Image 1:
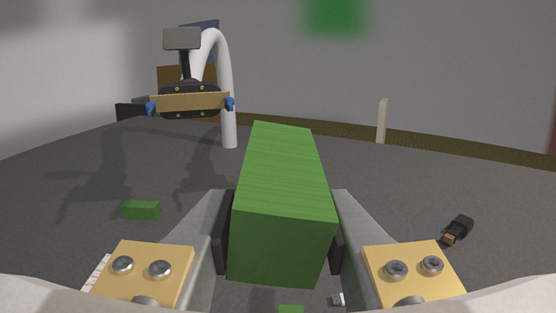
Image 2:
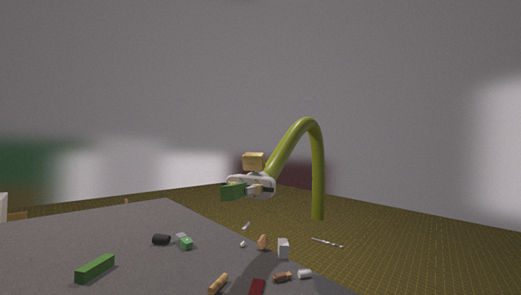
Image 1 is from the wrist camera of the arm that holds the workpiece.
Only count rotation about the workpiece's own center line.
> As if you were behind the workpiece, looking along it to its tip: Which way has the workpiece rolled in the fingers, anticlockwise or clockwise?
Clockwise
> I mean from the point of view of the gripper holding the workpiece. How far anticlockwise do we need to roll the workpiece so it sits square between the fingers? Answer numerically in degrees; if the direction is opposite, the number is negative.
10
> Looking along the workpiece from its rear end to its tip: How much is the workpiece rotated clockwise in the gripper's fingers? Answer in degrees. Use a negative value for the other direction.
10
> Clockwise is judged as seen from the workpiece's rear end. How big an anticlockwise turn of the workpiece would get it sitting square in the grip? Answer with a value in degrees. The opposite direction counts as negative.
10
